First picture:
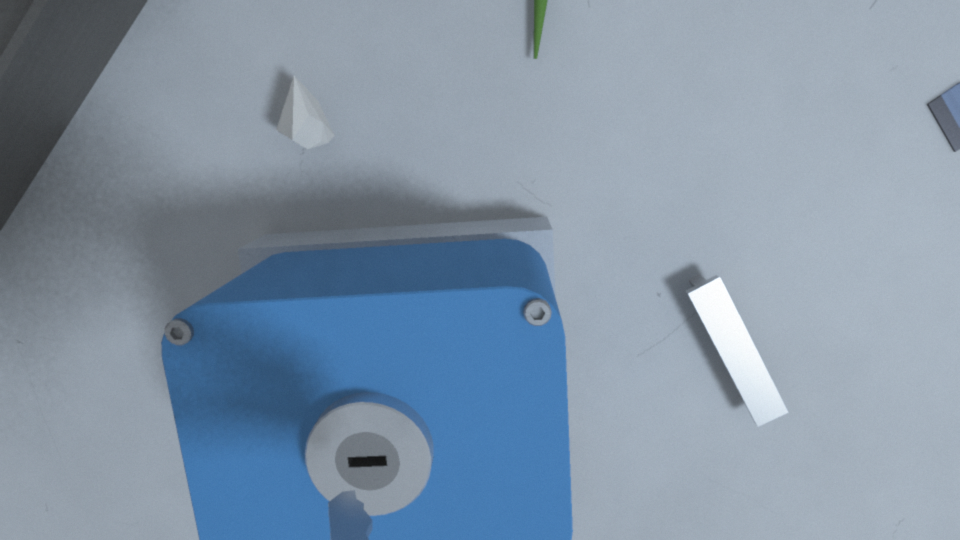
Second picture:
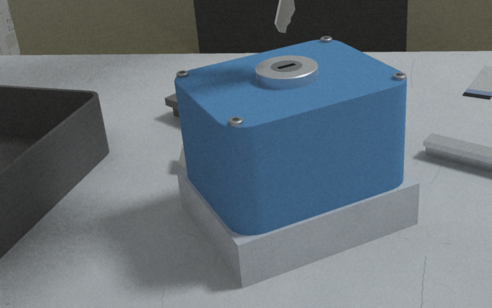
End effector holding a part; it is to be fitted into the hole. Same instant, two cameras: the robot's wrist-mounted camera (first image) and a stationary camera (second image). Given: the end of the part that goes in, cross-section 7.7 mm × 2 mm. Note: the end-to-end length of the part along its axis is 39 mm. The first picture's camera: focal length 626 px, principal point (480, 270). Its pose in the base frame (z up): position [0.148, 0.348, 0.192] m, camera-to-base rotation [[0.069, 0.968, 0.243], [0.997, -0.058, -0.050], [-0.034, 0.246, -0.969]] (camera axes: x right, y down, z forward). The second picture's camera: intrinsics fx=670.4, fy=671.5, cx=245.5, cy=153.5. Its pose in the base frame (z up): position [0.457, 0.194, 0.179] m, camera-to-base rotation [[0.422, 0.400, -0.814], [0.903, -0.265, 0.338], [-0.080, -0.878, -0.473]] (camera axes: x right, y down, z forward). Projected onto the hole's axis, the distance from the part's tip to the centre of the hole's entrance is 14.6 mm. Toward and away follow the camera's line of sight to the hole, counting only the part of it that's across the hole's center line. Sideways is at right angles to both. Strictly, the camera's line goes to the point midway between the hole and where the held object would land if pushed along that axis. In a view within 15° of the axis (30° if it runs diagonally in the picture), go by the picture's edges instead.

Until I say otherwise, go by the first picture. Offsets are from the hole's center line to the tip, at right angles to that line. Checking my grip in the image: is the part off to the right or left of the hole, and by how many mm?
Left, 1.0 mm
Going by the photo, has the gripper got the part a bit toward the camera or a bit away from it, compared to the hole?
A bit toward the camera, 1.5 mm.
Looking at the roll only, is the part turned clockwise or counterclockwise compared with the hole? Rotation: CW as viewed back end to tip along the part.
Clockwise
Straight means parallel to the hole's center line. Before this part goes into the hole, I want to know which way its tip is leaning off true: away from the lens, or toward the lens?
Away from the lens
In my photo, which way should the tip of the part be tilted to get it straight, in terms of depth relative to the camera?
Toward the camera
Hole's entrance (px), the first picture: (367, 461)
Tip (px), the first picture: (348, 495)
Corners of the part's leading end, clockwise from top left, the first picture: (342, 491), (354, 490), (354, 499), (342, 501)
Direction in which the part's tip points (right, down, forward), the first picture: [-0.27, -0.20, 0.94]
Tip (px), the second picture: (282, 32)
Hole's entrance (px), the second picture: (286, 66)
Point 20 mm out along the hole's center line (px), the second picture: (283, 20)
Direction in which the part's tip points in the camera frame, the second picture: [-0.19, 0.92, 0.33]
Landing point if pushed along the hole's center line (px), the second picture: (284, 65)
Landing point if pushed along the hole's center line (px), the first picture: (365, 454)
